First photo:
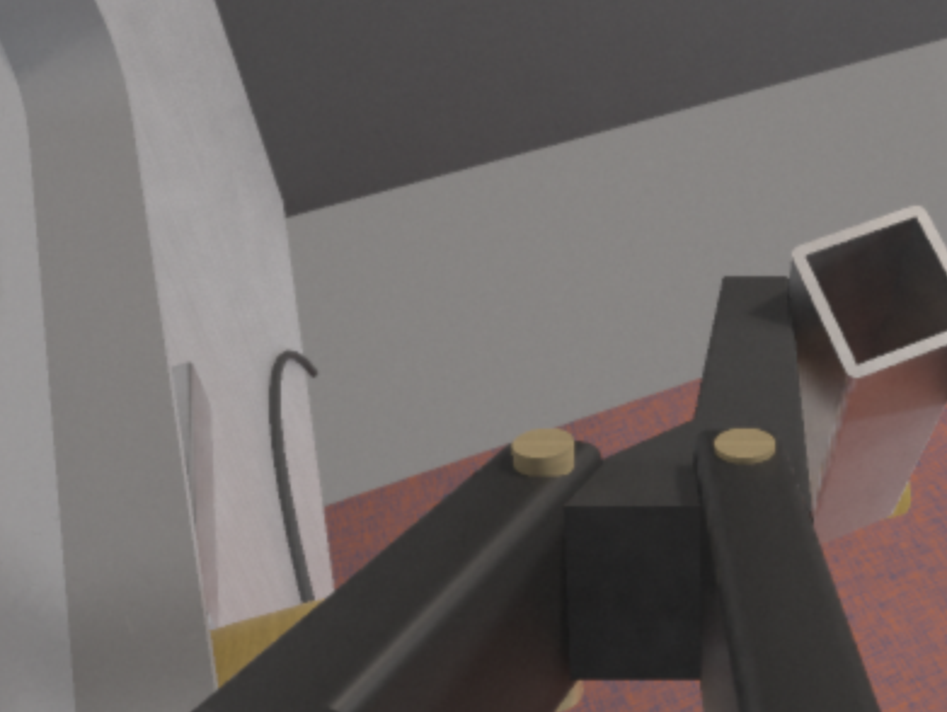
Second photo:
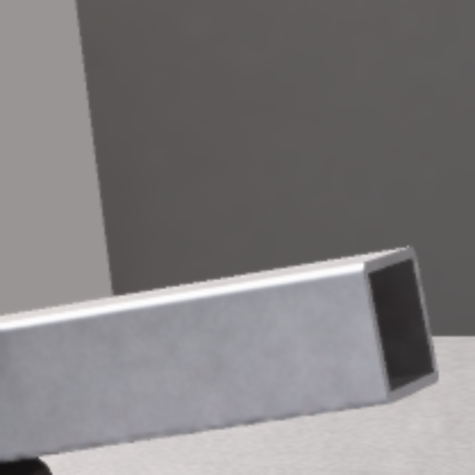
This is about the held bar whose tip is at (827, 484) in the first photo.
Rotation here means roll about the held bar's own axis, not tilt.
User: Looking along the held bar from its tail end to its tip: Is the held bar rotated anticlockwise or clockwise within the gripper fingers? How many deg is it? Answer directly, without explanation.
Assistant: 22 degrees anticlockwise

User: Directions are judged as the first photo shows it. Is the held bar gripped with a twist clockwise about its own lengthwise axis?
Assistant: no

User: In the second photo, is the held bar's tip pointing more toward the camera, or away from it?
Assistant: toward
